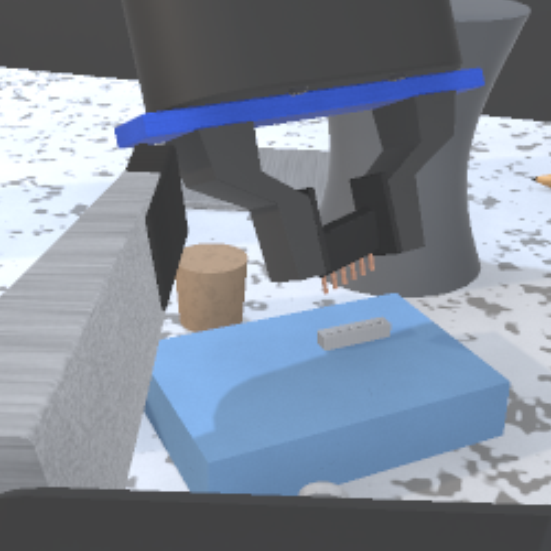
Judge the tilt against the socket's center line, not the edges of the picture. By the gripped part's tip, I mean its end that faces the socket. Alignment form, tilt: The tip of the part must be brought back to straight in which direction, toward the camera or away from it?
The tip must be brought back 7° toward the camera.
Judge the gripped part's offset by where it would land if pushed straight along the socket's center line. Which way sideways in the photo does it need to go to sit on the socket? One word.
right
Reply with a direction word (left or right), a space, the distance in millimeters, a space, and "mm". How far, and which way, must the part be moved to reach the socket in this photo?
right 2.4 mm
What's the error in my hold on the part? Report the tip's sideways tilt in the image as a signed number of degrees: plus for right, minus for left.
10°
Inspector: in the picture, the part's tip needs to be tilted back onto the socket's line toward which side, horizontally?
Left
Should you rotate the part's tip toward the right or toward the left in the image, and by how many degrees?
Toward the left, 10°
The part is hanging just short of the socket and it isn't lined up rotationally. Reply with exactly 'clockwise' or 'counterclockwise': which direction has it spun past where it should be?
counterclockwise
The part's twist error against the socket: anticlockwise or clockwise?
The twist error is anticlockwise.
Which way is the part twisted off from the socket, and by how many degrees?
Counterclockwise, 8°
